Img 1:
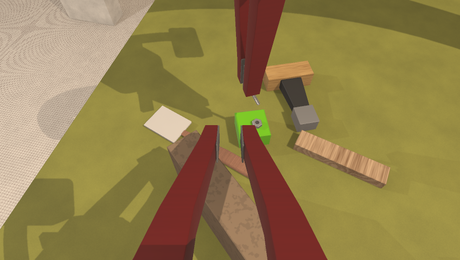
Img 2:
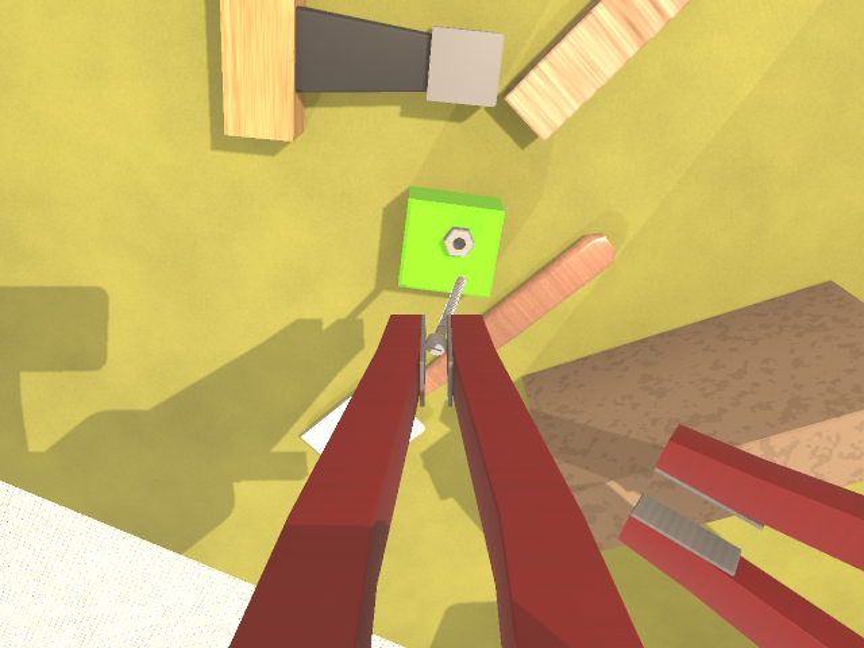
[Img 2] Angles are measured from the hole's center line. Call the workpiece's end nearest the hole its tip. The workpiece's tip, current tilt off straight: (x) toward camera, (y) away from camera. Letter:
x
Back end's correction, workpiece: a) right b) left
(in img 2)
a
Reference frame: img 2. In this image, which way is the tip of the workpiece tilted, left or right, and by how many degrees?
Right, 19 degrees
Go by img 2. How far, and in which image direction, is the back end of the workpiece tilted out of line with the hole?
19° to the left
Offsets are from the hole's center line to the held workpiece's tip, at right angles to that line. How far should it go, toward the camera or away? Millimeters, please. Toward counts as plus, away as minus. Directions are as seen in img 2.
+1.1 mm
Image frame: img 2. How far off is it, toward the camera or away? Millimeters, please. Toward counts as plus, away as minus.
-1.1 mm
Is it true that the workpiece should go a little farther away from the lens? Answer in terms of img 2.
No
